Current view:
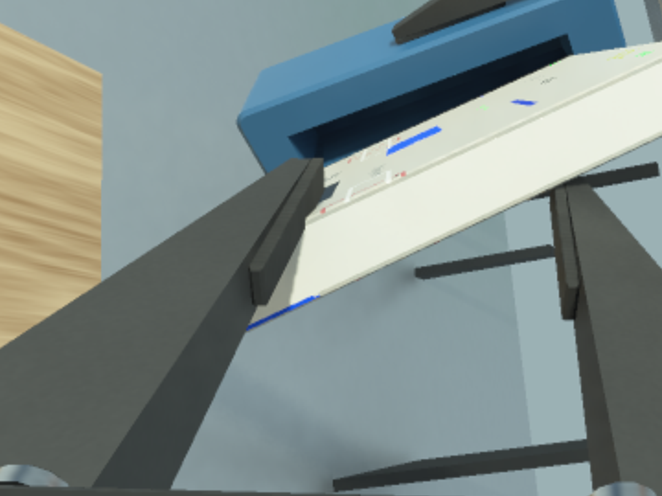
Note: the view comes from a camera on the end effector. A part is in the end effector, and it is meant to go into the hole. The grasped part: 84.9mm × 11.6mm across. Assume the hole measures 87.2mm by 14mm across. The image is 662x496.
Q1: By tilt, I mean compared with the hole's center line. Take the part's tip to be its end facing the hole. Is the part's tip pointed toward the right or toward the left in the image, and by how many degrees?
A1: Toward the left, 3°

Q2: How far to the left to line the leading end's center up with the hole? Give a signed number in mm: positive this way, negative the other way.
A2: -1

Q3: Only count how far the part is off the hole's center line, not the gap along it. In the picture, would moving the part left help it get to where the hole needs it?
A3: No

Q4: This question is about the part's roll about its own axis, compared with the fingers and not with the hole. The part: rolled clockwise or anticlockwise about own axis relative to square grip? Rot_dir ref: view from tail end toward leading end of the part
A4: Anticlockwise

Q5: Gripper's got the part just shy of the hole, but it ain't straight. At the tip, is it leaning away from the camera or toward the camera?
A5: Away

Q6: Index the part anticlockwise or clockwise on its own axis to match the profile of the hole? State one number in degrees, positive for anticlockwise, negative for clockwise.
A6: -2

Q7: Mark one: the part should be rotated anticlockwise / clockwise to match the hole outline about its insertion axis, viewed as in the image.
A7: clockwise

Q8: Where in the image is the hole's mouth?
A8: (436, 106)

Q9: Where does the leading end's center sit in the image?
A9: (436, 140)

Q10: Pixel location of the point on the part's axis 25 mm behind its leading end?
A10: (442, 148)

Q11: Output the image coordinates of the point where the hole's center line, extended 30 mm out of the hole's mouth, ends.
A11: (440, 146)

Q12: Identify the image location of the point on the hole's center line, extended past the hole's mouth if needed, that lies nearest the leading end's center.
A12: (440, 141)

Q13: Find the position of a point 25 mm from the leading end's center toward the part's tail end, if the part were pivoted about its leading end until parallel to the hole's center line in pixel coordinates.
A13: (441, 181)
